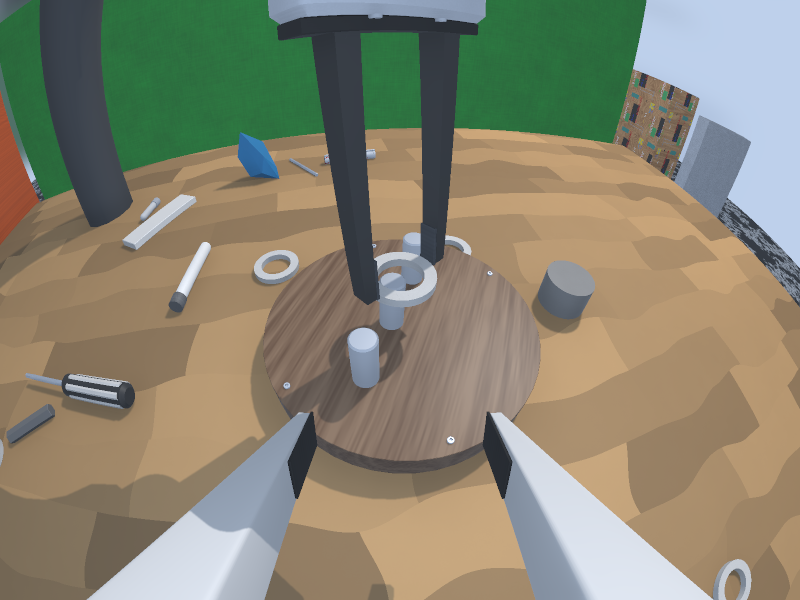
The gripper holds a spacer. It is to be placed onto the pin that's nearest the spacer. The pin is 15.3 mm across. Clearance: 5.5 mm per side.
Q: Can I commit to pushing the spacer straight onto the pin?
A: Not yet. Move the spacer 4 mm to the left. Then push it straight on.
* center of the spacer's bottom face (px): [400, 281]
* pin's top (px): [392, 280]
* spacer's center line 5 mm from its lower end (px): [400, 274]
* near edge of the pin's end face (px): [392, 288]
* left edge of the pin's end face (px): [380, 280]
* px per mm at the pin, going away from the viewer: 1.2
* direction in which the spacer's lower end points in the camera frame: [-0.04, 0.70, 0.72]
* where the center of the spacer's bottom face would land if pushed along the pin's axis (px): [400, 283]
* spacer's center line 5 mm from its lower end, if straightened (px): [400, 274]
